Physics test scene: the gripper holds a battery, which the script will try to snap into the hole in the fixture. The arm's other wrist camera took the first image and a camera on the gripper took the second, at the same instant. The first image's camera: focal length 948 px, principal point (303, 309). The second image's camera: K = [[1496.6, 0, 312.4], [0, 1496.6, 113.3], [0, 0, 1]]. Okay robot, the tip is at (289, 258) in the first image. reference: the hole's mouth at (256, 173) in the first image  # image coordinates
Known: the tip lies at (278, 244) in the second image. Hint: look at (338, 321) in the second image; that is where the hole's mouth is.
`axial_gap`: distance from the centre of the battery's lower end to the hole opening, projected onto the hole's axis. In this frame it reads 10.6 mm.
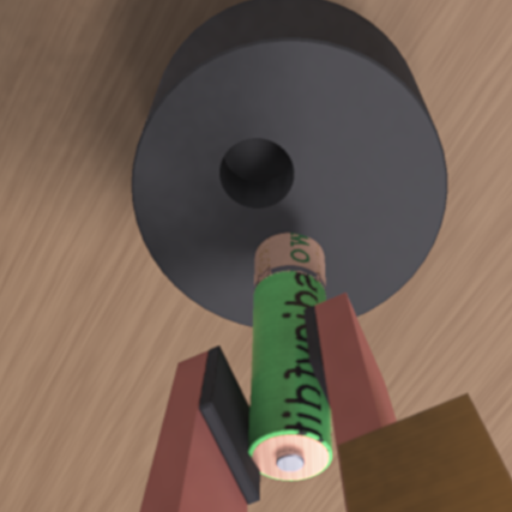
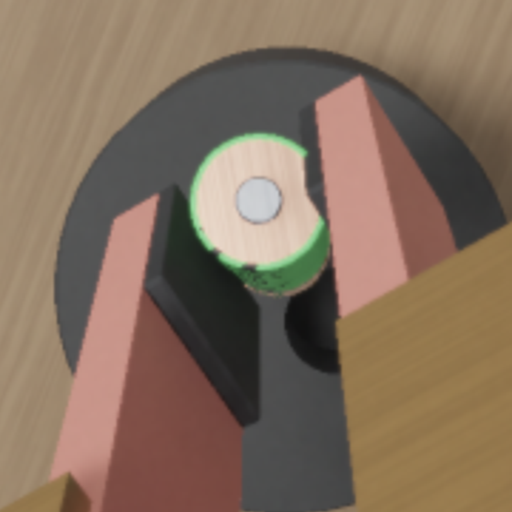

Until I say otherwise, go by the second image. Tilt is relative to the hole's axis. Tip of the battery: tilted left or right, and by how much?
Right by 2°
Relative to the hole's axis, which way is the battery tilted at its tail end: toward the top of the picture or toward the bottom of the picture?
up
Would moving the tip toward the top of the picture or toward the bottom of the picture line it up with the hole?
down
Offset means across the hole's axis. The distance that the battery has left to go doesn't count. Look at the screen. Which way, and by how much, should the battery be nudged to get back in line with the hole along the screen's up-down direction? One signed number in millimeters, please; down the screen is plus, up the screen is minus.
+13.2 mm
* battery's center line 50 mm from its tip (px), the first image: (290, 458)
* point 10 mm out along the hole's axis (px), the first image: (256, 192)
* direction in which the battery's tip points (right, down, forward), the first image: [-0.01, -0.72, 0.70]
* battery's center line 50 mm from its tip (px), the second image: (259, 201)
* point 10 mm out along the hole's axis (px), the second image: (340, 338)
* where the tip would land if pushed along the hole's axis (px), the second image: (278, 231)
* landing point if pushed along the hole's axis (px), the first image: (289, 235)
